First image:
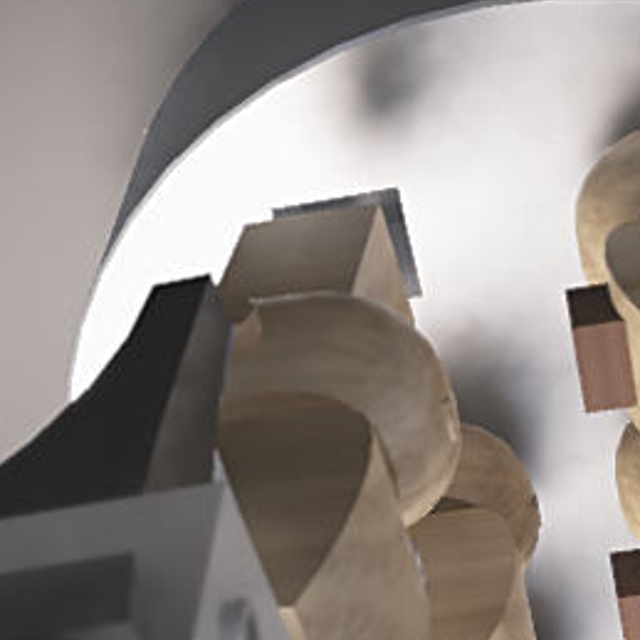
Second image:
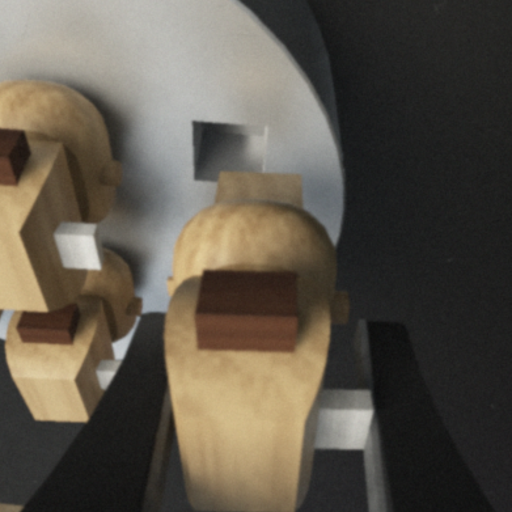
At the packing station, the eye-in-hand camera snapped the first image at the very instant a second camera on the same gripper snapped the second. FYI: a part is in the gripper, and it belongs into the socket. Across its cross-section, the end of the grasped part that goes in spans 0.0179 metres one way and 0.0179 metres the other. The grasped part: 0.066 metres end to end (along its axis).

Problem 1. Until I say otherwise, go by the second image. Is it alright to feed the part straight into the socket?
Not yet. Swing the part's tail end 8.4° away from the camera, pivoting on its tip. Turn it 3.4° clockwise, as seen from its tail end. Shift the part 8.3 mm left. Then guide it straight in.

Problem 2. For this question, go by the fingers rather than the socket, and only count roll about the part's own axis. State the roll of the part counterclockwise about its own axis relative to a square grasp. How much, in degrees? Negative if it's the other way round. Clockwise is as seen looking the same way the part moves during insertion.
0.2
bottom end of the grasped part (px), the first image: (331, 268)
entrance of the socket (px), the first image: (347, 253)
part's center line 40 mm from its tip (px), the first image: (260, 480)
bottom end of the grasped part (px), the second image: (260, 205)
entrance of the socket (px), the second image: (229, 154)
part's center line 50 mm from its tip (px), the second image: (249, 377)
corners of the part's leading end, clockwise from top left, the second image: (222, 171), (299, 173), (295, 235), (224, 233)
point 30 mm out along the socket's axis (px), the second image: (220, 238)
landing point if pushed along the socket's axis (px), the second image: (262, 158)
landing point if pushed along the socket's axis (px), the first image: (337, 201)

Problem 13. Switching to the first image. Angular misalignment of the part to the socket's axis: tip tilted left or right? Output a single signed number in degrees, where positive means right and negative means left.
7.8

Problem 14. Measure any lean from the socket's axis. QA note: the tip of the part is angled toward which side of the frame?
Right
